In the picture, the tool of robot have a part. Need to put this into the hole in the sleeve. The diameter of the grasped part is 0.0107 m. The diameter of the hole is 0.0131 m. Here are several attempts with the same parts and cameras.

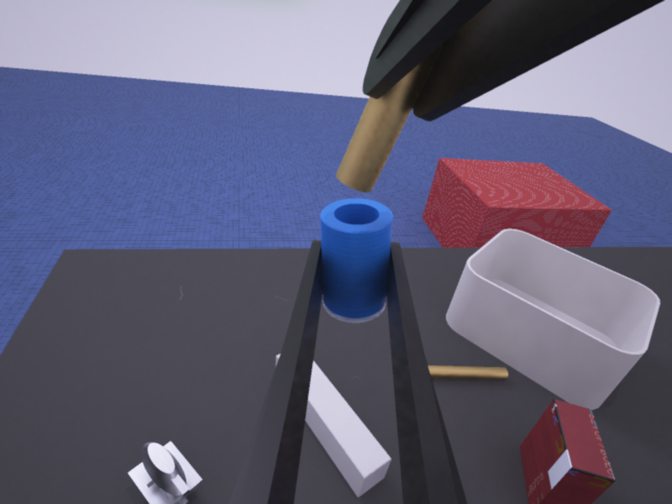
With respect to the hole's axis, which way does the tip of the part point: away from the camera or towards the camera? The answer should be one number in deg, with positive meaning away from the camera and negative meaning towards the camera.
-3
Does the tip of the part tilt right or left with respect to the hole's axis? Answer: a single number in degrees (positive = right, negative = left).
-22
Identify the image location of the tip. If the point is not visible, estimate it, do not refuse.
(354, 182)
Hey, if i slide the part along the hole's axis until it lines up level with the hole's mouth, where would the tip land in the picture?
(353, 216)

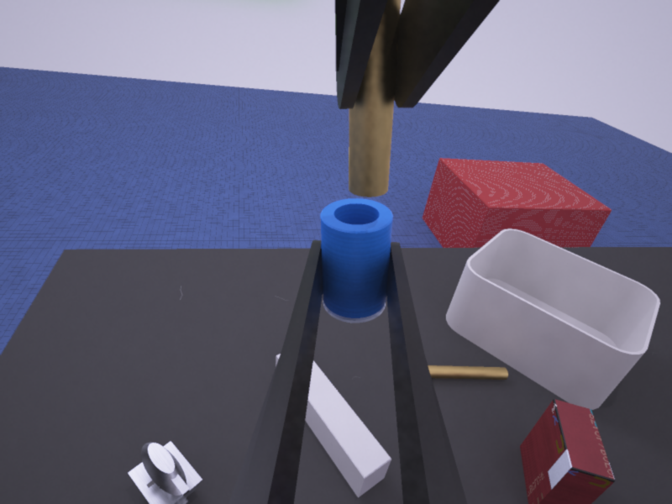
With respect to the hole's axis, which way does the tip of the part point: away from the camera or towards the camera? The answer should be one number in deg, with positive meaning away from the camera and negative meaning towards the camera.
0
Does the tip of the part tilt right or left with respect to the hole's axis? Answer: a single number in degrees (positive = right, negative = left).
0
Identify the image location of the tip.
(368, 188)
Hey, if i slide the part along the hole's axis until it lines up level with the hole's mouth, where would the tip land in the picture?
(366, 219)

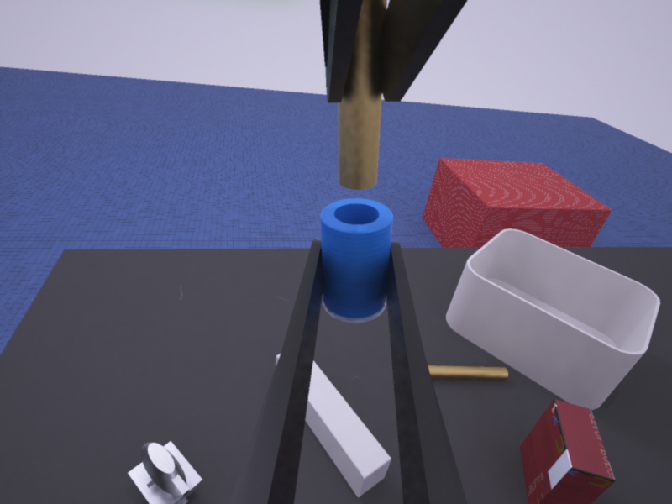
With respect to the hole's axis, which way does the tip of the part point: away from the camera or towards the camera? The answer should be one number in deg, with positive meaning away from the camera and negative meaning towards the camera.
0
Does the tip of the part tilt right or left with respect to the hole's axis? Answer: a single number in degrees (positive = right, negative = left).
0
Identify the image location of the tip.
(357, 181)
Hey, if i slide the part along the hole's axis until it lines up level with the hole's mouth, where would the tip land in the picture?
(356, 213)
